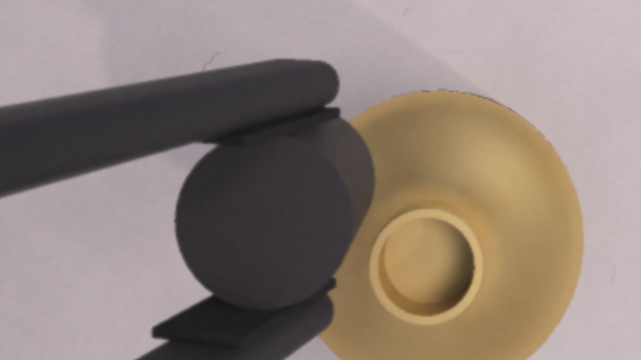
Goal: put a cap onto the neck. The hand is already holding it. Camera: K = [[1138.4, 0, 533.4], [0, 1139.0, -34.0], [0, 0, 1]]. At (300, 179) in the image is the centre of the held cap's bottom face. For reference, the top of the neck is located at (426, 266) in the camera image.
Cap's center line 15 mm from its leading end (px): (280, 202)
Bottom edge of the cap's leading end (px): (300, 254)
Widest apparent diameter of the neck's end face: 121 px
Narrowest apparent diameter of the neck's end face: 117 px
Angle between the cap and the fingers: 16°
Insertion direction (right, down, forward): [-0.04, 0.11, 0.99]
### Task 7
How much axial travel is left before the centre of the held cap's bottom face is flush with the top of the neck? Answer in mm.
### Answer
Unclear when looking along the axis: roughly 0 to 9 mm. A look from the side would help.
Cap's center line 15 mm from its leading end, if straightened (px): (281, 188)
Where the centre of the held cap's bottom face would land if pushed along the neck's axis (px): (302, 178)
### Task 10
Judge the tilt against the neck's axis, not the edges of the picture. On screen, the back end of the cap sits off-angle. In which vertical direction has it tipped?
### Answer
Down
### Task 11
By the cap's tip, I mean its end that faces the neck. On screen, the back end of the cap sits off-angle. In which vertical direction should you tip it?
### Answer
Up
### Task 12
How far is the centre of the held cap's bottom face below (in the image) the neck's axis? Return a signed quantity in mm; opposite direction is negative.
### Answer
-12.5
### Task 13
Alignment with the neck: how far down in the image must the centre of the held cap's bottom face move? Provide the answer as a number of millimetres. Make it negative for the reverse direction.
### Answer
12.5
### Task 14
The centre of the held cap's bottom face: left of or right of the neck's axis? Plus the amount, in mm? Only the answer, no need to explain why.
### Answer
18.0 mm left
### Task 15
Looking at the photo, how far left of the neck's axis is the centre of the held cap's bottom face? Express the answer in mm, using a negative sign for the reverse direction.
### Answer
18.0
